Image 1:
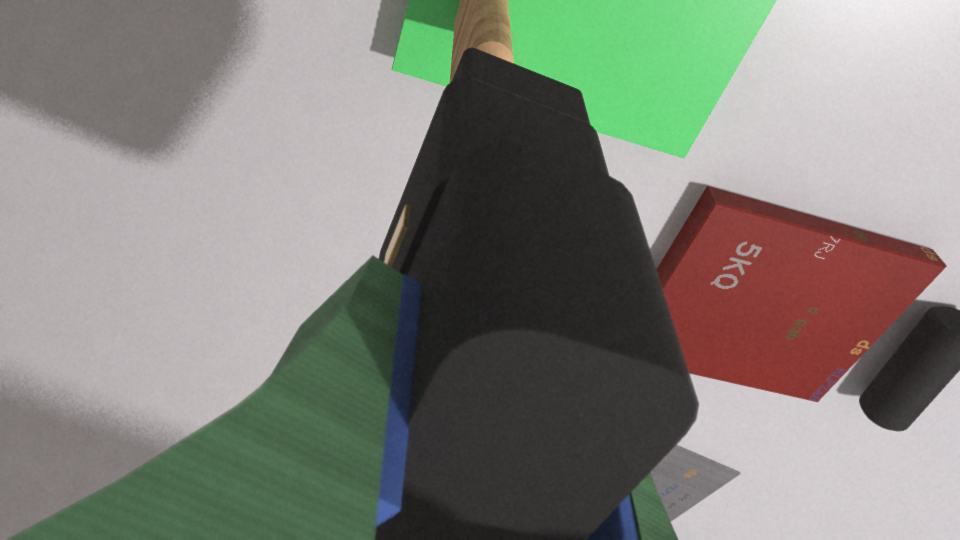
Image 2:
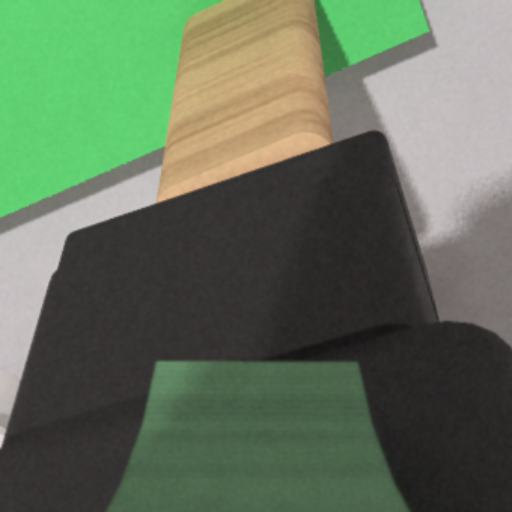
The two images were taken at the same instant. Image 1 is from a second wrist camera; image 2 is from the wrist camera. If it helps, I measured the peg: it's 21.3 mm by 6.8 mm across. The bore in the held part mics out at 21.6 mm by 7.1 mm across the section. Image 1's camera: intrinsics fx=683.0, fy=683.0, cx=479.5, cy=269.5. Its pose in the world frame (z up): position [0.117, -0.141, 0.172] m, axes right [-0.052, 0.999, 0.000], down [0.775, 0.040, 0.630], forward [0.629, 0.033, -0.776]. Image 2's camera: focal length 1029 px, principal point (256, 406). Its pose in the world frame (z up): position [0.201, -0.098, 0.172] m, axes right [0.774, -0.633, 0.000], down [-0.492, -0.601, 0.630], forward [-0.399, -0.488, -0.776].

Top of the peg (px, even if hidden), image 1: (477, 108)
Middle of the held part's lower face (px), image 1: (481, 165)
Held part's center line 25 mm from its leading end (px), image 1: (482, 275)
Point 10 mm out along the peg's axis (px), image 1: (477, 137)
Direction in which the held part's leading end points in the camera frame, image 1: [0.00, -0.63, 0.78]
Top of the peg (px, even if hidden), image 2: (244, 194)
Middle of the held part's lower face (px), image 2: (248, 257)
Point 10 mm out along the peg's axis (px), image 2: (243, 240)
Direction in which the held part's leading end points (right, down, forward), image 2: [0.00, -0.63, 0.78]
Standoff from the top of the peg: 15.8 mm
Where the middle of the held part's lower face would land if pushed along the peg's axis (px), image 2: (249, 182)
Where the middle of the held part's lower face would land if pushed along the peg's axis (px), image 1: (481, 115)
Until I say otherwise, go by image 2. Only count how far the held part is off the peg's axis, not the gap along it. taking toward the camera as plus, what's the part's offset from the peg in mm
+1.4 mm
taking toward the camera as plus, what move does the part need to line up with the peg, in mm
-1.4 mm
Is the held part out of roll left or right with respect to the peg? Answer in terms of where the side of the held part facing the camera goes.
Right
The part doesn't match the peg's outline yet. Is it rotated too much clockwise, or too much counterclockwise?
It's rotated too much clockwise.
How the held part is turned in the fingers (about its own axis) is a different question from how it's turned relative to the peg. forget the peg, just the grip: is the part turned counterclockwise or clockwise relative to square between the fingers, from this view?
counterclockwise
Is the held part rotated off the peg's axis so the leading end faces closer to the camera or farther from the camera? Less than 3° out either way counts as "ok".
ok
